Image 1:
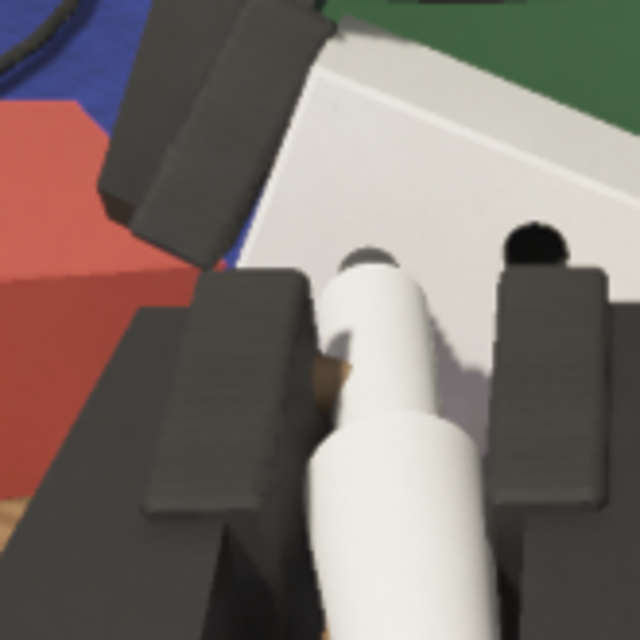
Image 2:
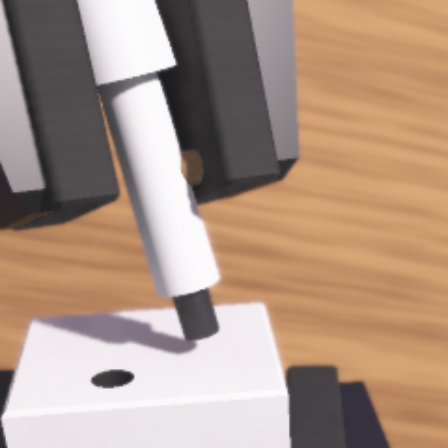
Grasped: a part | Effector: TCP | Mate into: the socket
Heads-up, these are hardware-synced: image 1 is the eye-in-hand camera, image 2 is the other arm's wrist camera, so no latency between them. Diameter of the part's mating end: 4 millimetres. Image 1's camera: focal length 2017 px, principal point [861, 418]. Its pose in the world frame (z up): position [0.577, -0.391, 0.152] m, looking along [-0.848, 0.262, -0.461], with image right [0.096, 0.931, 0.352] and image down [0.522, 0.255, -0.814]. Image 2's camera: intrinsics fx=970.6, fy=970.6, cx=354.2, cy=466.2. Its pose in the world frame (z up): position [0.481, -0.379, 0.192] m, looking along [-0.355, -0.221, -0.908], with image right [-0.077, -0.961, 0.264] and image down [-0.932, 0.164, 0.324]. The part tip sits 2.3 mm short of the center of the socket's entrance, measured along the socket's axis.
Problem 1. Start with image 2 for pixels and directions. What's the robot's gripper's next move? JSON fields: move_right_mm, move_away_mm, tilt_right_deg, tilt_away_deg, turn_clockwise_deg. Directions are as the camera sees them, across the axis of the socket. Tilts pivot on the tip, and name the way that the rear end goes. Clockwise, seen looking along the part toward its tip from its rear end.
{"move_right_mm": -9.8, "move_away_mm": -4.3, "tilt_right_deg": 11, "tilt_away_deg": -7, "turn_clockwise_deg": 0}
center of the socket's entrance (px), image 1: [535, 254]
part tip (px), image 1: [368, 273]
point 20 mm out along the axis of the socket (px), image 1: [530, 351]
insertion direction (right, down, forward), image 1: [-0.13, -0.36, 0.93]
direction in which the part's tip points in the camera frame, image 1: [-0.26, -0.50, 0.82]
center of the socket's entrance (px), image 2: [112, 378]
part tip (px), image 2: [202, 334]
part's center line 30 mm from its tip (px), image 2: [113, 35]
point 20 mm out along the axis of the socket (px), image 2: [84, 182]
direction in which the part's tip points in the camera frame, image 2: [0.21, 0.87, 0.44]
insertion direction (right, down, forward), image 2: [0.00, 0.86, 0.51]
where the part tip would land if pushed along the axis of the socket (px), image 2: [204, 353]
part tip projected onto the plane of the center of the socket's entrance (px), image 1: [372, 263]
